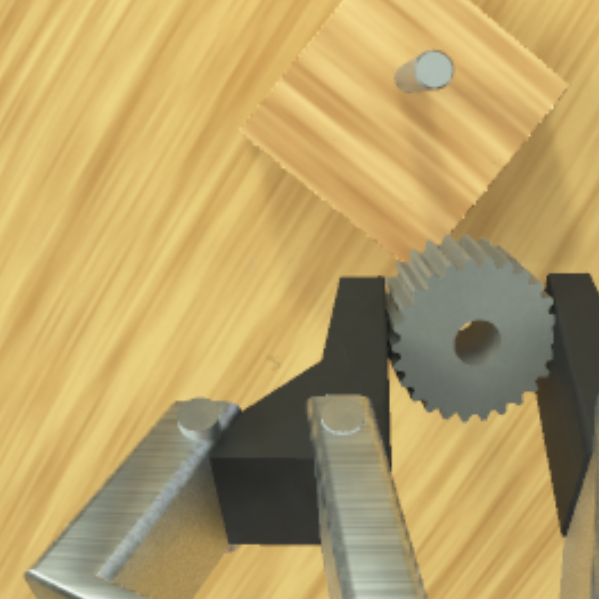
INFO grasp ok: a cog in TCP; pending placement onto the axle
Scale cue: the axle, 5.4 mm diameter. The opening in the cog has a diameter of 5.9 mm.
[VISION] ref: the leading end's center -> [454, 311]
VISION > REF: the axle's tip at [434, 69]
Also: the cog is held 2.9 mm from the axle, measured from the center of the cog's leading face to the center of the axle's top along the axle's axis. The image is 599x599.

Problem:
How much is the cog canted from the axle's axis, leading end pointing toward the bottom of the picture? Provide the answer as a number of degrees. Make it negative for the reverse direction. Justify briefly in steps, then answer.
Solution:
Leading end at [454, 311]
10 mm back along its center line: [473, 336]
If it were straight, that would be at [464, 329]
The difference has a component of 7.7 px toward the bottom of the picture
At about 7.92 px/mm, that's 7.7 / 7.92 = 1.0 mm
Its tail end leans asin(1.0 / 10) = 6° that way, so its leading end points toward the top of the picture
So: -6
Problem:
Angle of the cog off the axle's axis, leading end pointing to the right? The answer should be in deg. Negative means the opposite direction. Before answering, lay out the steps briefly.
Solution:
Leading end at [454, 311]
10 mm back along its center line: [473, 336]
If it were straight, that would be at [464, 329]
The difference has a component of 9.2 px to the right
At about 8.1 px/mm, that's 9.2 / 8.1 = 1.1 mm
Its tail end leans asin(1.1 / 10) = 6° that way, so its leading end points to the left
So: -6
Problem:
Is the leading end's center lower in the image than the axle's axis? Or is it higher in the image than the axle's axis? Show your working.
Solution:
Leading end at [454, 311], axle at [434, 69]
Gap along the axis ≈ 2.9 mm
Pushed straight on, it lands at [452, 306]
Its miss has a component of 237.9 px toward the bottom of the picture
Scale that way ≈ 7.5 px/mm
Offset = 237.9 / 7.5 = 31.7 mm
So: Lower
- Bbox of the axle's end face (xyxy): [414, 49, 454, 90]
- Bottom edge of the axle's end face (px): [434, 90]
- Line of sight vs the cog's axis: 23°
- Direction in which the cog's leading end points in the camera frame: [-0.12, -0.21, 0.97]
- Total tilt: 9°
